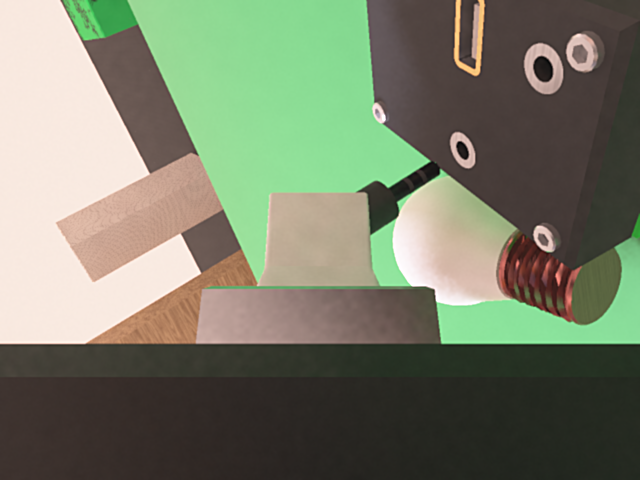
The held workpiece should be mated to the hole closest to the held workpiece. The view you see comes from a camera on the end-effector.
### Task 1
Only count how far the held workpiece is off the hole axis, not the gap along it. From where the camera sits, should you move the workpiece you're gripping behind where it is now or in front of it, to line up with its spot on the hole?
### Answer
In front

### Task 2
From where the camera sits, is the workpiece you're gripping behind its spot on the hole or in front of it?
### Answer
Behind

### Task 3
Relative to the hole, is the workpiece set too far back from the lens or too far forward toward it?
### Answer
Too far back from the lens, 1.6 mm.

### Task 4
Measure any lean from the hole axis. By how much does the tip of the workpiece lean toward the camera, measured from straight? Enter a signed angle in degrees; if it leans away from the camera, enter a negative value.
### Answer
-3.7°

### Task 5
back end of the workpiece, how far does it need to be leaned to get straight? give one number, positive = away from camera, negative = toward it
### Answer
+3.7°

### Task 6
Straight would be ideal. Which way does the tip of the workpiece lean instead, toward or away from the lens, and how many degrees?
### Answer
Away from the lens, 3.7°

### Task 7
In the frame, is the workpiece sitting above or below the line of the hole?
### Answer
Below

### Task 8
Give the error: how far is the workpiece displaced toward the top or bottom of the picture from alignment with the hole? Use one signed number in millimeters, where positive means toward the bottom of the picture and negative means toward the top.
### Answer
+0.8 mm

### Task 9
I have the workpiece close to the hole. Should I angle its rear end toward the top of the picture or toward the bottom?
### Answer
Top

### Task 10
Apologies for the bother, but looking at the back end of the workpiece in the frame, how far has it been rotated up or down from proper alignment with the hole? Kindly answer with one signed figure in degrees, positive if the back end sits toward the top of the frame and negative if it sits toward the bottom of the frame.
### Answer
-6.0°
